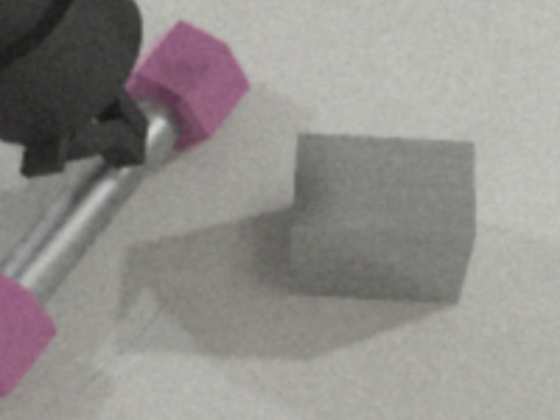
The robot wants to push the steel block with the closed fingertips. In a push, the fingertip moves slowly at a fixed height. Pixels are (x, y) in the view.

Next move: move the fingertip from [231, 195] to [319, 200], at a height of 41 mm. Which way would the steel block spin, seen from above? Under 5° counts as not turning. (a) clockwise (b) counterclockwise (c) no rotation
c
